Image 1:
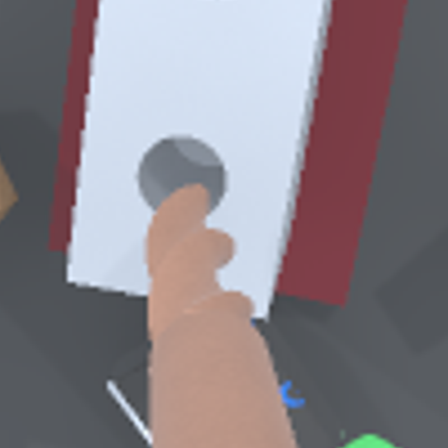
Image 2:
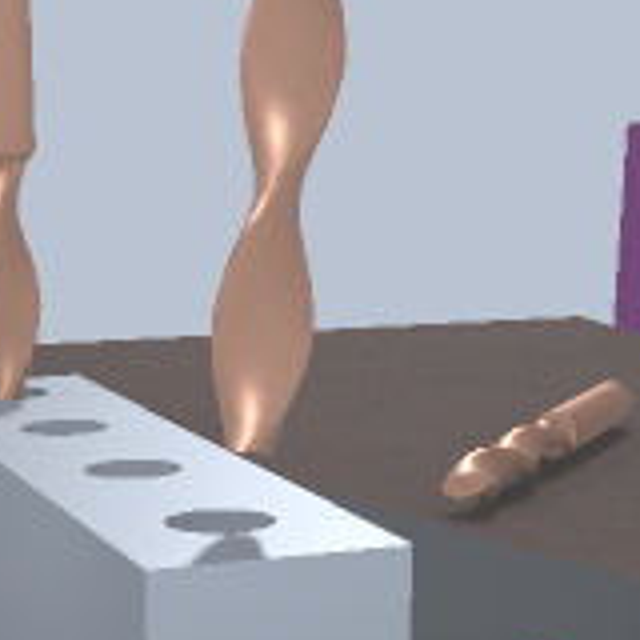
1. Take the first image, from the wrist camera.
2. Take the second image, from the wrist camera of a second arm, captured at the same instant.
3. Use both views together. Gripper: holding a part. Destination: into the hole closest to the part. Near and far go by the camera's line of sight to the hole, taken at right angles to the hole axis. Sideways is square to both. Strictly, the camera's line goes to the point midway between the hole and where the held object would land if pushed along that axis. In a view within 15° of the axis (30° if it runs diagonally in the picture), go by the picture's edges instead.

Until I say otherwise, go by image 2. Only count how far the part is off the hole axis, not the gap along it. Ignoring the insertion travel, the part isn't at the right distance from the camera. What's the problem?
It's too close to the camera.

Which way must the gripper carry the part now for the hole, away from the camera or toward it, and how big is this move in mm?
Away from the camera, 2 mm.

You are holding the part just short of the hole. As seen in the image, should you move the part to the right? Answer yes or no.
No

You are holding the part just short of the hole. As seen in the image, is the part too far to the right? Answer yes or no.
Yes

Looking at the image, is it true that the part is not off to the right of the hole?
No

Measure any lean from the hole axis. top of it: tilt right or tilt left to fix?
left

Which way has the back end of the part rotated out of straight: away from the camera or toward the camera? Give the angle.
Away from the camera, 11°

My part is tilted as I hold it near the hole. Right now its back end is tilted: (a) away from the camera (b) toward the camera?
a
